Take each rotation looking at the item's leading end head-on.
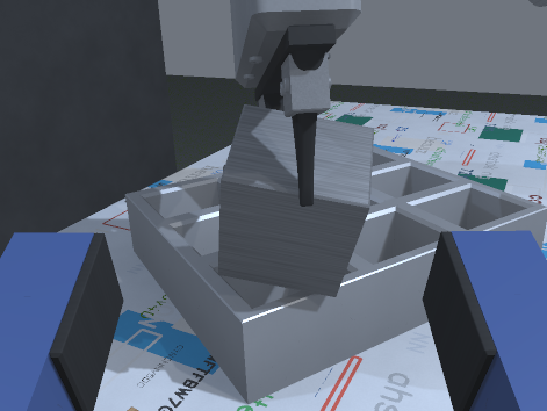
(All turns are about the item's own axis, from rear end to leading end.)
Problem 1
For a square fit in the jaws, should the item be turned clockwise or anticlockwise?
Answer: Clockwise
